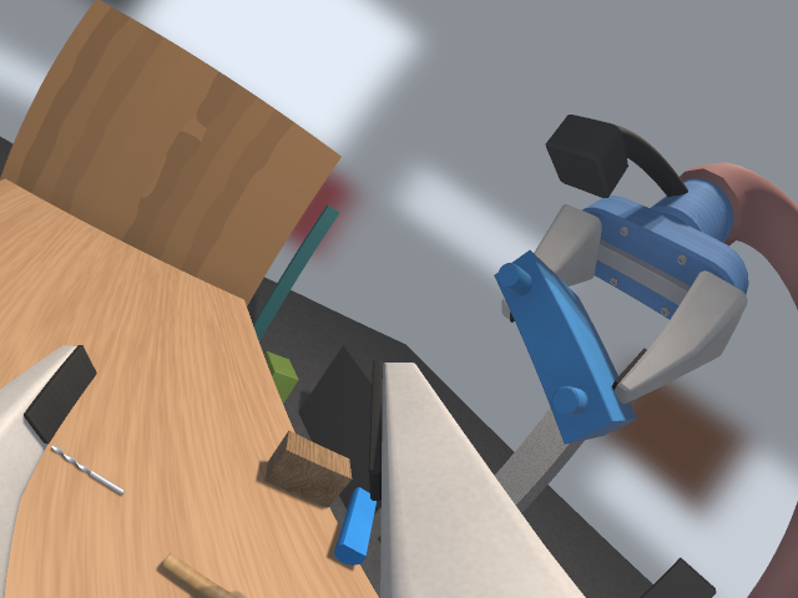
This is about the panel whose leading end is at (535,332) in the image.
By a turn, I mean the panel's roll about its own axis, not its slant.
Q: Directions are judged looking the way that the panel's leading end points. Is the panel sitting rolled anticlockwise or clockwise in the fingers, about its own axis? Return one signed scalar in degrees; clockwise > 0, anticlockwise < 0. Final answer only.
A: -28
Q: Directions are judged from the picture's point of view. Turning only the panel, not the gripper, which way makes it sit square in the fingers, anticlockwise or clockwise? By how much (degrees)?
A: 28° anticlockwise
